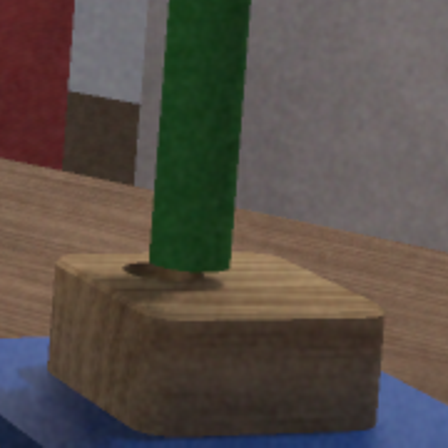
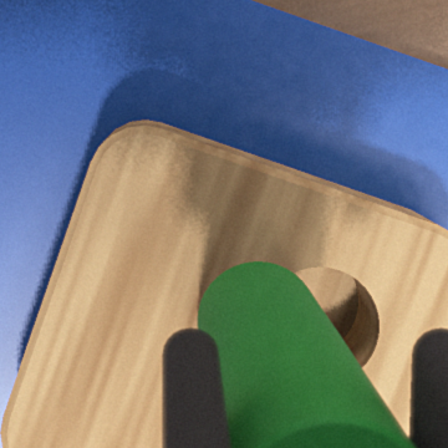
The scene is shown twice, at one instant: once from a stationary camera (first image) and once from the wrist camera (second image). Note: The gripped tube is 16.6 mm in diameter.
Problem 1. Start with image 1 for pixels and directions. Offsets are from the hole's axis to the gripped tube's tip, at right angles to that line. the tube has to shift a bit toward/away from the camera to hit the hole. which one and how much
away, 7.3 mm
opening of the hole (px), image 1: (162,271)
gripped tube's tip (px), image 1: (189,263)
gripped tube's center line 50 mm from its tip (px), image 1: (208,18)
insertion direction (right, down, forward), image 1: [-0.08, 1.00, 0.02]
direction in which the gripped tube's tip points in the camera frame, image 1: [-0.08, 1.00, 0.02]
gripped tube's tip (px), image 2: (257,321)
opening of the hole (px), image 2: (319,326)
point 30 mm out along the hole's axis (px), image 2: (347,372)
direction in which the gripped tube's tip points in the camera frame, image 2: [0.00, -0.07, 1.00]
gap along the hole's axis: 3.6 mm
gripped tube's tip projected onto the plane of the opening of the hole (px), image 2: (256,316)
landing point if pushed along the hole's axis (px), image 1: (188,281)
